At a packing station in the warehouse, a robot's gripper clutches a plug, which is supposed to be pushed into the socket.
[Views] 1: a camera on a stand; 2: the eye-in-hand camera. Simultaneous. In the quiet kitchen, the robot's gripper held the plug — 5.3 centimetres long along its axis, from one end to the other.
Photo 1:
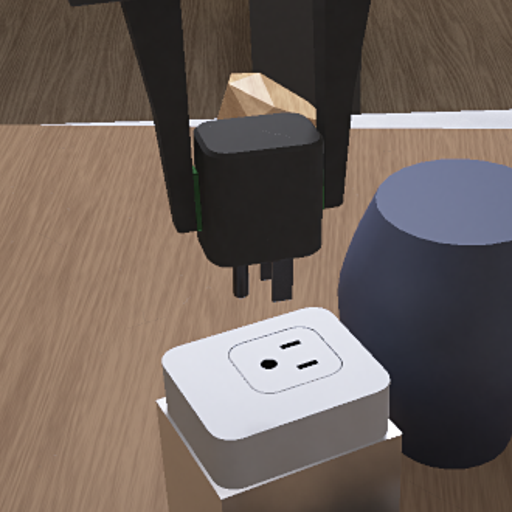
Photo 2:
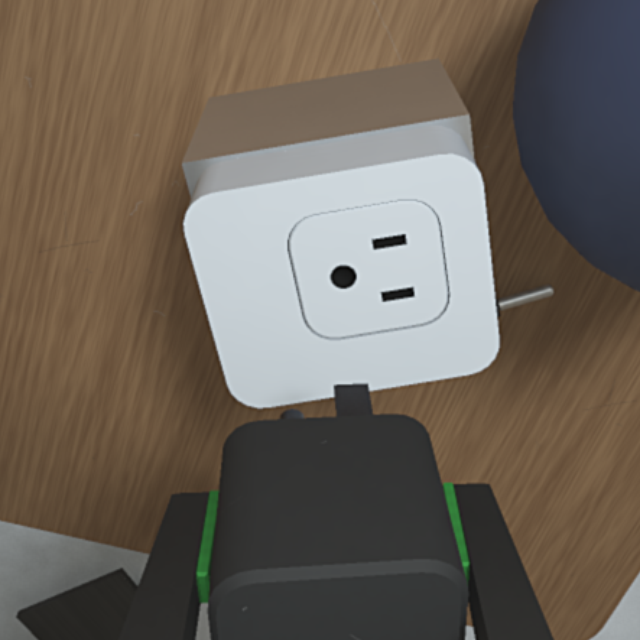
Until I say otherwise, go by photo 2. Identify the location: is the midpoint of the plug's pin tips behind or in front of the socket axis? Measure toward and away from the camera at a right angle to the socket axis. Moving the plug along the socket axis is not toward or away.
behind
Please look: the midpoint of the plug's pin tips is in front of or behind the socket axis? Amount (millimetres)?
behind, 11.7 mm
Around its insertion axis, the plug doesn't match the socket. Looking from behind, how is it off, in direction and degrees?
Clockwise by 9.2°
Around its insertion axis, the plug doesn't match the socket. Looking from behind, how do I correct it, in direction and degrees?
Counter-clockwise by 9.2°
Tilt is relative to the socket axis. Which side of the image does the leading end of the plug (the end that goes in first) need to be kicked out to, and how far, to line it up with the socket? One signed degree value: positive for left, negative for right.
-2.2°
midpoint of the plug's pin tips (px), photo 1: (259, 292)
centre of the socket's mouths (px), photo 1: (285, 358)
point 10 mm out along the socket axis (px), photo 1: (284, 334)
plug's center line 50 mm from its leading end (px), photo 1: (258, 142)
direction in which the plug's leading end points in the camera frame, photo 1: [-0.04, 0.84, 0.55]
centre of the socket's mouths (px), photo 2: (370, 272)
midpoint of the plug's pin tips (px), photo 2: (323, 416)
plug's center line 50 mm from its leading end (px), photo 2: (339, 620)
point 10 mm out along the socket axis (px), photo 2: (372, 293)
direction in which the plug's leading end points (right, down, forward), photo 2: [-0.10, -0.47, 0.88]
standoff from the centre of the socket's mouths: 36.6 mm
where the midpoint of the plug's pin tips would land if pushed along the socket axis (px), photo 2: (322, 323)
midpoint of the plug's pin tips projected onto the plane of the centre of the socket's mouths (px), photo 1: (264, 386)
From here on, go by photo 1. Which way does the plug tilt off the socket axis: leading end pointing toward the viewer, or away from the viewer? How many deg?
toward, 1.1°
